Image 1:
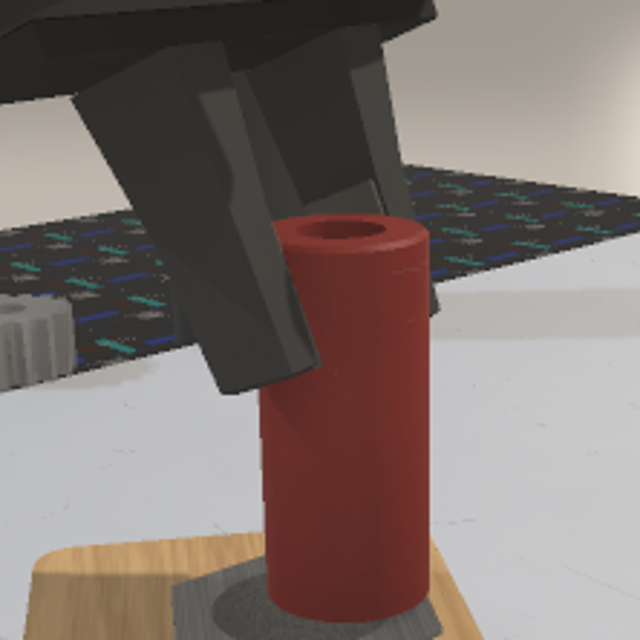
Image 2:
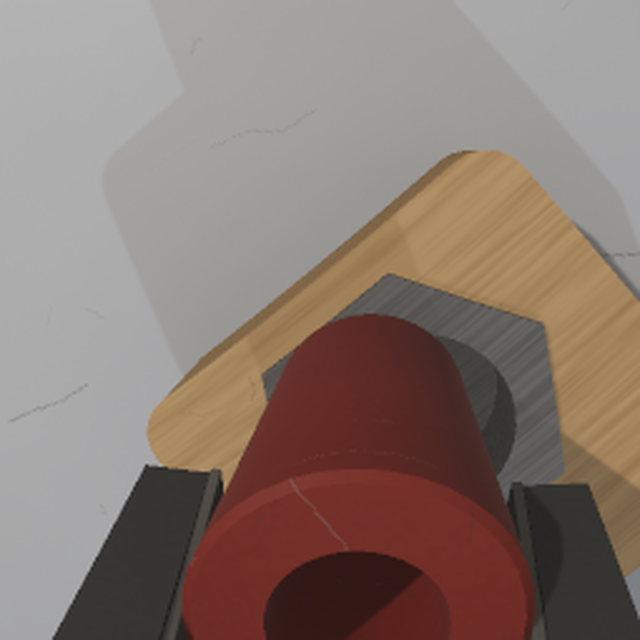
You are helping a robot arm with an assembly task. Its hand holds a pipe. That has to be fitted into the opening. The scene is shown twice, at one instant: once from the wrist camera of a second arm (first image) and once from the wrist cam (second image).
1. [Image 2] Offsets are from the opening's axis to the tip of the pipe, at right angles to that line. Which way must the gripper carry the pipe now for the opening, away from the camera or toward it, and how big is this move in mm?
Away from the camera, 5 mm.
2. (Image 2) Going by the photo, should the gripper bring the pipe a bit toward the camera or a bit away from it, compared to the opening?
A bit away from the camera, 5 mm.
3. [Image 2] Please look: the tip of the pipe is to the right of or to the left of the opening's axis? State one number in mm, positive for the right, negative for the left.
-7
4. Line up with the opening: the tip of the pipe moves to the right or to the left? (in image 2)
Right
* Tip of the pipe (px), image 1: (348, 585)
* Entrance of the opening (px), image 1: (302, 606)
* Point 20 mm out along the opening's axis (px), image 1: (298, 498)
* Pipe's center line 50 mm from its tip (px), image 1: (341, 306)
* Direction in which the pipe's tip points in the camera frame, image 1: [0.02, 0.94, 0.33]
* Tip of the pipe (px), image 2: (370, 403)
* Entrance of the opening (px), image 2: (416, 429)
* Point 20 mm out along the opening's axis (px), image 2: (422, 477)
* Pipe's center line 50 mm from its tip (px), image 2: (361, 557)
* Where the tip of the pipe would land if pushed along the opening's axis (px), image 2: (370, 399)
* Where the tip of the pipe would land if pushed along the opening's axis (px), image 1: (348, 596)
